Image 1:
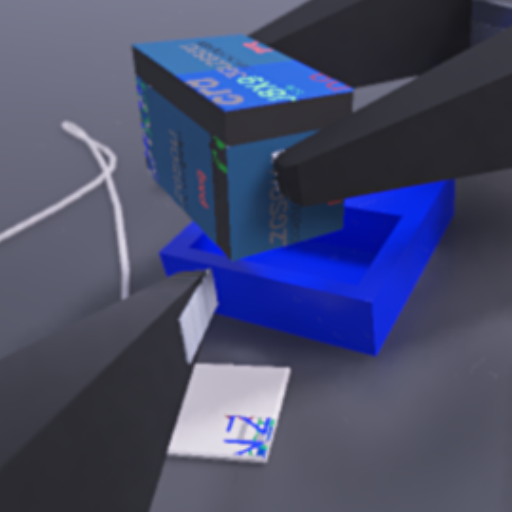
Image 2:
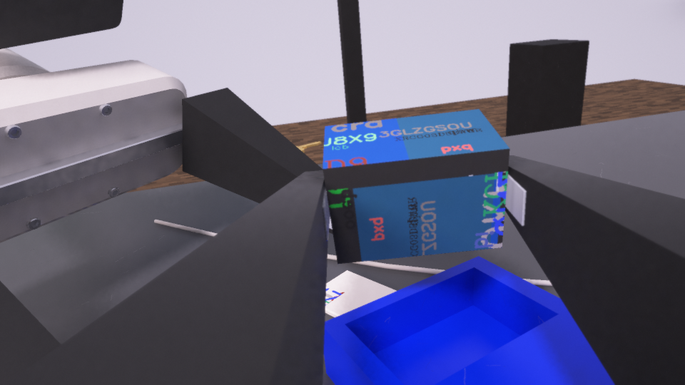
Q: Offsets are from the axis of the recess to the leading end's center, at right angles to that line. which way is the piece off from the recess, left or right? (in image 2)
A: left
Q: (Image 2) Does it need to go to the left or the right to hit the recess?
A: right
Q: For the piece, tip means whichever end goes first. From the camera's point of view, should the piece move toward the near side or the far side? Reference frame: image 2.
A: Toward the near side.
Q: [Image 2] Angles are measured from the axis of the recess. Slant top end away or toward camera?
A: away
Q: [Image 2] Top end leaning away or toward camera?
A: toward
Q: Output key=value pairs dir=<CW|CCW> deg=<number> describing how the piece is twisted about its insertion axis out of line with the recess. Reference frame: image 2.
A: dir=CW deg=30
